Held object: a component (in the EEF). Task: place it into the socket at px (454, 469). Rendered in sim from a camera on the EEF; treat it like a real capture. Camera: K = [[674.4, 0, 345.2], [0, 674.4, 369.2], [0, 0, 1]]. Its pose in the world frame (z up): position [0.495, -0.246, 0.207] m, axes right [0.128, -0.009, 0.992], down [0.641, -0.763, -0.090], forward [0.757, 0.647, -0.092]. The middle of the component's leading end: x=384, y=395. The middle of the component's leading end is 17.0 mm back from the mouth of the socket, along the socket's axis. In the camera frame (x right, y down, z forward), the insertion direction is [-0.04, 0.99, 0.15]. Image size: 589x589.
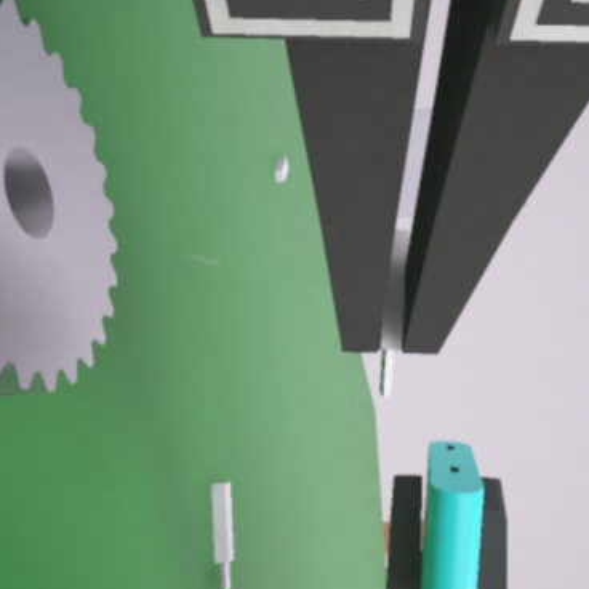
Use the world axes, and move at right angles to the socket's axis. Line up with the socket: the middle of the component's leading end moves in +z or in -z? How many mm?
+z, 15 mm
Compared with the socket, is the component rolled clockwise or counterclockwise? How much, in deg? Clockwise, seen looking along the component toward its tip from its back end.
Can't tell exactly from this view: somewhere between 8 deg counterclockwise and 39 deg counterclockwise. I'd look again from closer, or from another side.
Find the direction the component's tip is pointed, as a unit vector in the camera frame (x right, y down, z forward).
[-0.07, 1.00, -0.03]
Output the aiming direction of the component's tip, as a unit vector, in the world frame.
[0.60, -0.78, -0.15]
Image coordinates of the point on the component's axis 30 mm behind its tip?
x=395, y=241
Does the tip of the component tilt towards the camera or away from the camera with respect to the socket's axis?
towards
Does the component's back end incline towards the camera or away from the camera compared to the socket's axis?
away
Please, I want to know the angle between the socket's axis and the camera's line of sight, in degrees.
74 deg
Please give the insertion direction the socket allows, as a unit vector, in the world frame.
[0.74, -0.66, -0.14]
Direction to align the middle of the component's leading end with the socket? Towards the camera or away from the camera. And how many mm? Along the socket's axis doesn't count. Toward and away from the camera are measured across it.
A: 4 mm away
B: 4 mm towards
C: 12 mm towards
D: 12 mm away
D
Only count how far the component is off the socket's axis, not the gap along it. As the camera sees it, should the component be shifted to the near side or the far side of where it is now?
the far side
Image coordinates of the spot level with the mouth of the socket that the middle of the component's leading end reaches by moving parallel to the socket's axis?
x=380, y=480
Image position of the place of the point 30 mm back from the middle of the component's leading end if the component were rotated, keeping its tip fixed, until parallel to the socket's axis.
x=392, y=237
